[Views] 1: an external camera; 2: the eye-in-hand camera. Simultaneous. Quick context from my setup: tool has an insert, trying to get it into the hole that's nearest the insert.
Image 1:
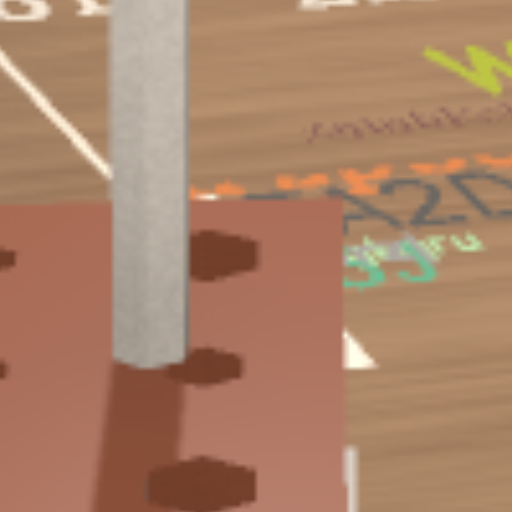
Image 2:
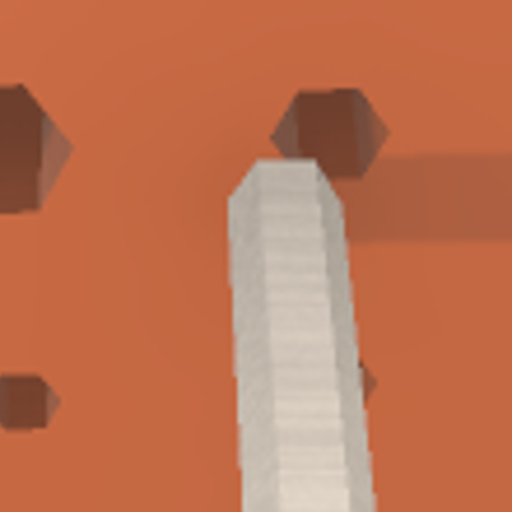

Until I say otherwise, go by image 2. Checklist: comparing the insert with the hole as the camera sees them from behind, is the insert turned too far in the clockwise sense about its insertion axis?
Yes

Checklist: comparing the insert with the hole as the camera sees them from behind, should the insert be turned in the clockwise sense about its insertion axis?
No

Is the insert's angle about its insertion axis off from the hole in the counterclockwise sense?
No.

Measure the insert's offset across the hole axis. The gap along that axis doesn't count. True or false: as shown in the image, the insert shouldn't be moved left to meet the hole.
True

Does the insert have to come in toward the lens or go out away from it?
in
